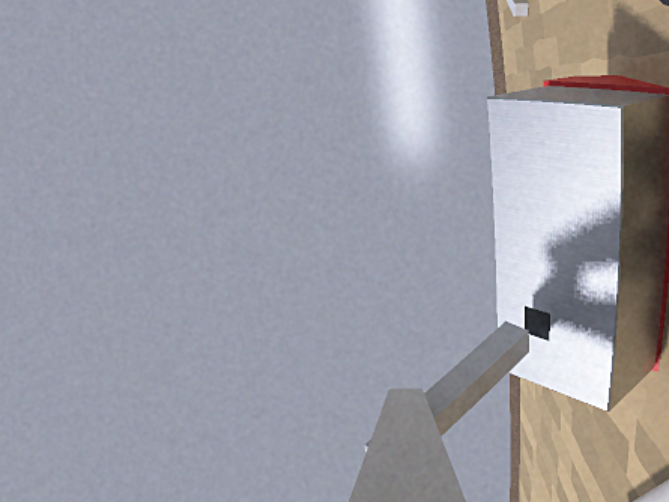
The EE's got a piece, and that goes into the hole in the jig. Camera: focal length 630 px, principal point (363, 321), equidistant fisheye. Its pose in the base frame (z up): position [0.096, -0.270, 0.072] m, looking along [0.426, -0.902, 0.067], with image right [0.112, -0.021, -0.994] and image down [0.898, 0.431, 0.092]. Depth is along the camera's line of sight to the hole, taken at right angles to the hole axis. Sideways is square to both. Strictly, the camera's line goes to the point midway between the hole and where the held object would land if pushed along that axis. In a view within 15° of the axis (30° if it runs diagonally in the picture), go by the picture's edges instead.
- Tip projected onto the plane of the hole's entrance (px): (537, 322)
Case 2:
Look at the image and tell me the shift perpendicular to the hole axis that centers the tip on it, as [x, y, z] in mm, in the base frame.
[0.3, -0.2, 0.1]
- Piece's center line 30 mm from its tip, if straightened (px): (439, 386)
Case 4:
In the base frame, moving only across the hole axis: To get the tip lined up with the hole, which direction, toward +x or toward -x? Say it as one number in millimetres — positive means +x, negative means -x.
0.3
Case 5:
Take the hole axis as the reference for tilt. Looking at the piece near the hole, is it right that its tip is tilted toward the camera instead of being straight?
Yes
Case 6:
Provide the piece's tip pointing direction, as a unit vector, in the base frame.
[-0.19, -0.66, -0.72]
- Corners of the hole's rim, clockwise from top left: (524, 305), (550, 313), (549, 341), (524, 332)
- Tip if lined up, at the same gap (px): (517, 336)
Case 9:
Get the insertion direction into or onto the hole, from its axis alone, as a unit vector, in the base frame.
[-0.01, -0.68, -0.74]
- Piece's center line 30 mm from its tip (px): (442, 406)
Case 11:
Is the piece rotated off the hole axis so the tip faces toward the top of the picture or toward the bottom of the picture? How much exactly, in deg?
Up, 8°
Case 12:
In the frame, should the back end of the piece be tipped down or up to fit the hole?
up
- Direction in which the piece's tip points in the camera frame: [0.71, -0.53, 0.47]
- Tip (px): (518, 335)
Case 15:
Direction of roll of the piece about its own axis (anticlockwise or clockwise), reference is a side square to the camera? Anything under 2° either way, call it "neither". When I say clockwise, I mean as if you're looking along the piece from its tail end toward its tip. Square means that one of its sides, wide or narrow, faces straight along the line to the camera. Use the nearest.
Anticlockwise
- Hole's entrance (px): (537, 323)
